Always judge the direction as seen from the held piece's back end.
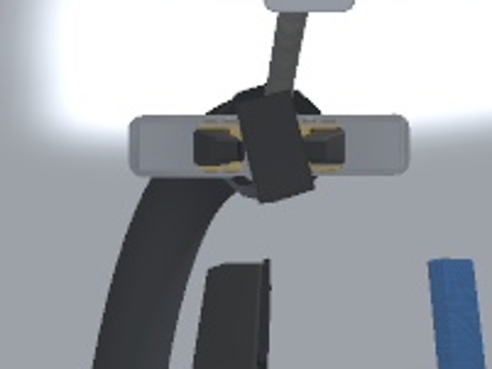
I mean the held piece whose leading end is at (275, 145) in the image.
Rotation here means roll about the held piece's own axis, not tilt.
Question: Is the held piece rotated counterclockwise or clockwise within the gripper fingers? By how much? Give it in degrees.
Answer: clockwise, 14 degrees
